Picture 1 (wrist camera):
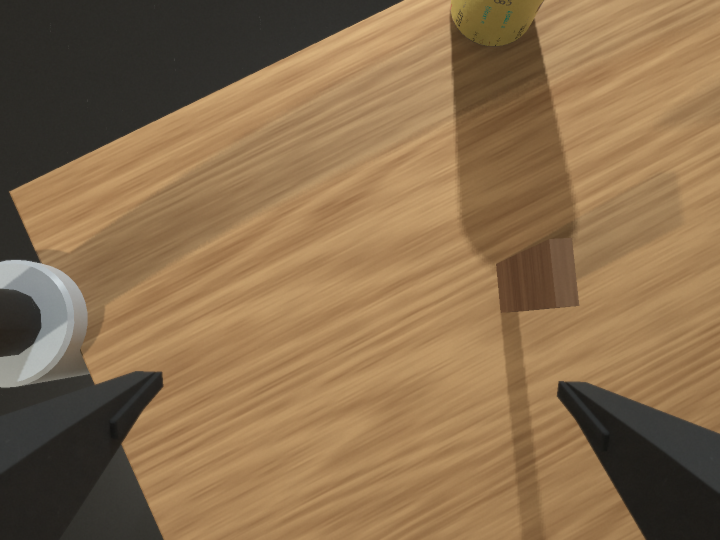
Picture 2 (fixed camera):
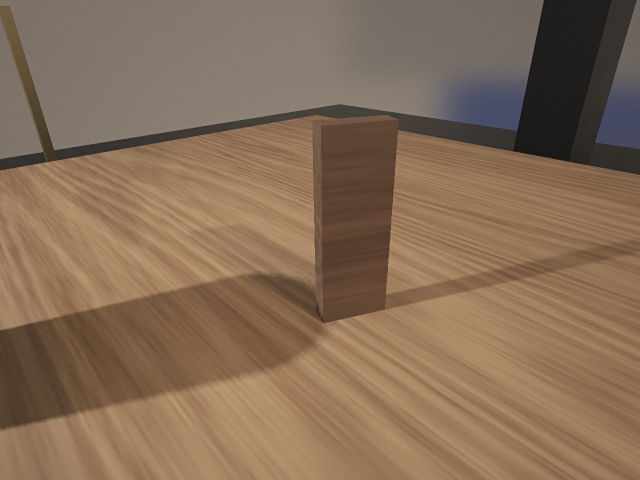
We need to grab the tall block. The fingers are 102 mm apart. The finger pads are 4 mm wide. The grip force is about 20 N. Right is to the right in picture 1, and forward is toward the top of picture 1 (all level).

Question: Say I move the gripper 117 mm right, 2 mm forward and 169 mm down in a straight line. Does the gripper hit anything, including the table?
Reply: No.
